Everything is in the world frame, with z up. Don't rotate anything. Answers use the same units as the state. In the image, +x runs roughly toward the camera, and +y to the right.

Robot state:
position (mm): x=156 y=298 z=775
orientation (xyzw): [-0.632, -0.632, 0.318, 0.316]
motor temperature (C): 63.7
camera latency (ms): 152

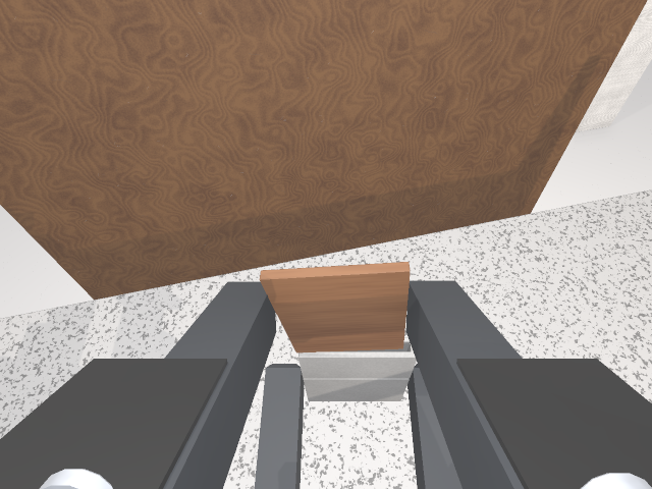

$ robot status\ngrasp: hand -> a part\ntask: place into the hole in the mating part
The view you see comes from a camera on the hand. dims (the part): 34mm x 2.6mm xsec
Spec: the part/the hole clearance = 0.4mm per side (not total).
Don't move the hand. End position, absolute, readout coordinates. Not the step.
x=156 y=298 z=775
